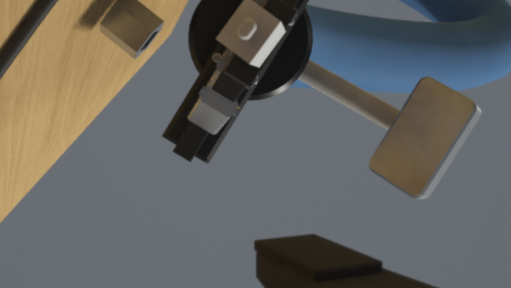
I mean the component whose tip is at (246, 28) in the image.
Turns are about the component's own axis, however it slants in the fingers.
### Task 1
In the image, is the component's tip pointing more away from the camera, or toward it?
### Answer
Toward
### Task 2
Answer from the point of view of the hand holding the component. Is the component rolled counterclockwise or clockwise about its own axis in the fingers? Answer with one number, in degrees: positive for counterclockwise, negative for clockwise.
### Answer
+4.8
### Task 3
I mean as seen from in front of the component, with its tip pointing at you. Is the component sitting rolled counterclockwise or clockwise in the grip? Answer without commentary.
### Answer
Clockwise
